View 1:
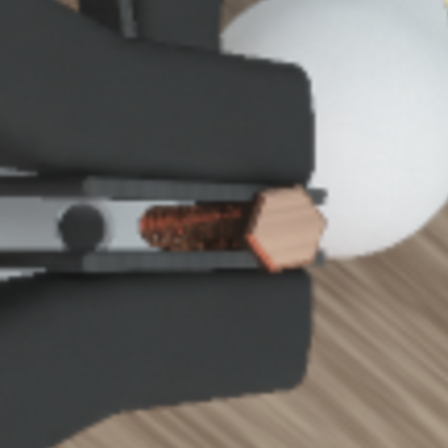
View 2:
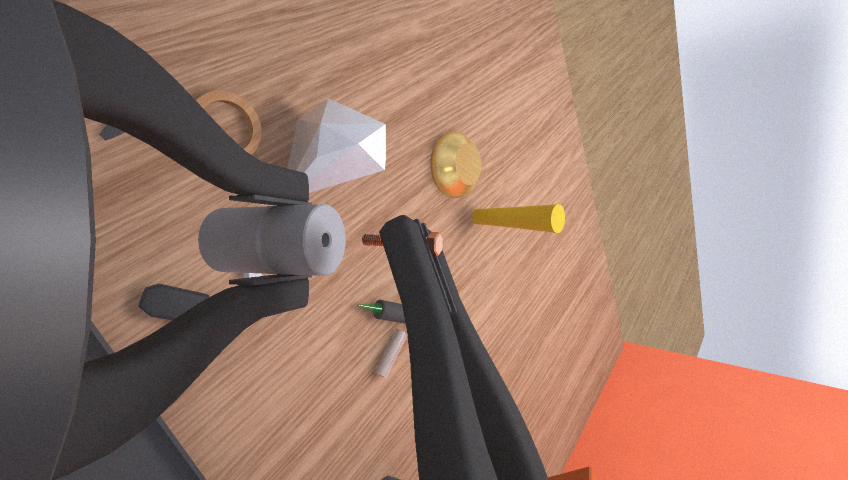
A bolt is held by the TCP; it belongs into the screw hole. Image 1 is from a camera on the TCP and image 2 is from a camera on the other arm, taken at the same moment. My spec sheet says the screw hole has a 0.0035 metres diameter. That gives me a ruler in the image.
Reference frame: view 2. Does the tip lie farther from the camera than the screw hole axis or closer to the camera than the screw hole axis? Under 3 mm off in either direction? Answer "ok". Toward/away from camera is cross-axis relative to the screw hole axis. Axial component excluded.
ok

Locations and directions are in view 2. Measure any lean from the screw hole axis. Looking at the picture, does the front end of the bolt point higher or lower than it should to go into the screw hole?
higher

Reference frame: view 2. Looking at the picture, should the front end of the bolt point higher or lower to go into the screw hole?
lower
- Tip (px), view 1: [158, 226]
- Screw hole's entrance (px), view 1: [85, 227]
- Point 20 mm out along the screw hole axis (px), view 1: [225, 229]
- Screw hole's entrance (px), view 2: [327, 240]
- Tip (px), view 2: [364, 239]
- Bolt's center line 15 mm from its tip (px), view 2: [423, 243]
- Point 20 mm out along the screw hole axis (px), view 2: [400, 239]
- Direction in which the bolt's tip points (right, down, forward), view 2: [-0.92, -0.06, 0.38]
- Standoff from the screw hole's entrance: 10.7 mm
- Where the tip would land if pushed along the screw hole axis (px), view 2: [326, 239]
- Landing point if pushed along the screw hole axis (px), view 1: [87, 225]

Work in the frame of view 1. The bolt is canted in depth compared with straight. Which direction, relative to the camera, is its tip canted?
Away from the camera

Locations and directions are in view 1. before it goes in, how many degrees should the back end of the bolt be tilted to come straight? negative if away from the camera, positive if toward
-4°
